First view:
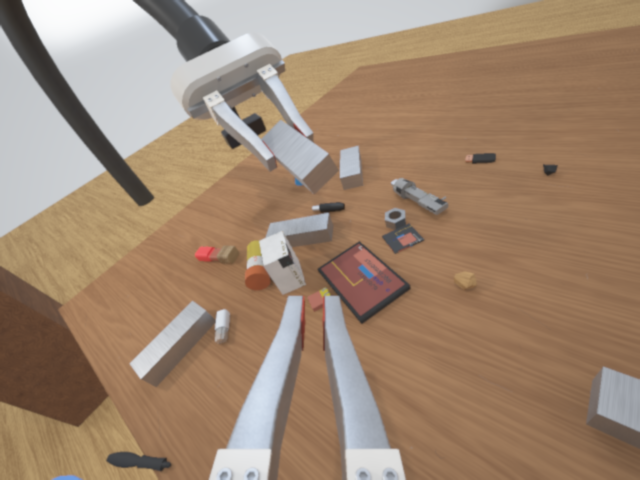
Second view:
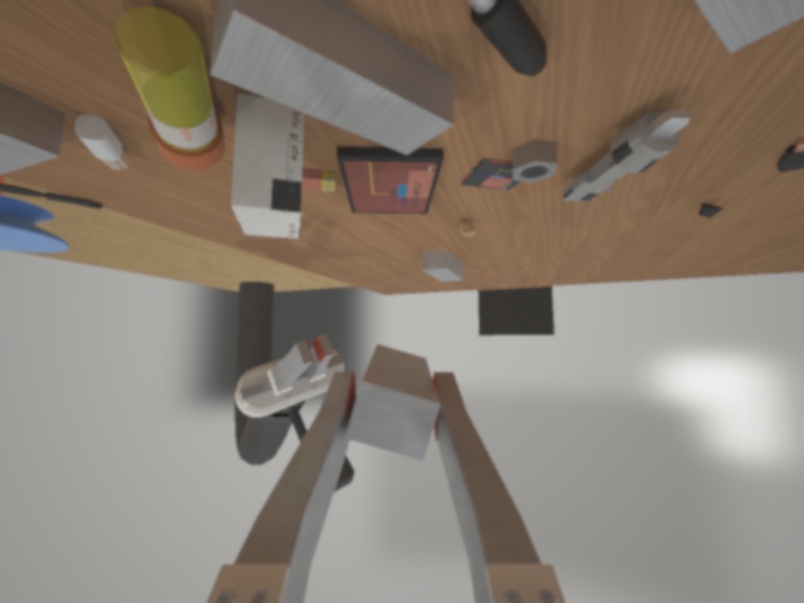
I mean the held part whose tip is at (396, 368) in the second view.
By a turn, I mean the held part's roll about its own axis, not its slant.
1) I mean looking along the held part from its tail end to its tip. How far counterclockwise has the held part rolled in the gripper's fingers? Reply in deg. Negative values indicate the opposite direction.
-16
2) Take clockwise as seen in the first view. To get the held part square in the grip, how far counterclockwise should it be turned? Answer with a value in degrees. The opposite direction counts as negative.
-16
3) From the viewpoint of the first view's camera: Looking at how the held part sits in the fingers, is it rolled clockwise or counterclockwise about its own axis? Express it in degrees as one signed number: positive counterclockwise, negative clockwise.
16
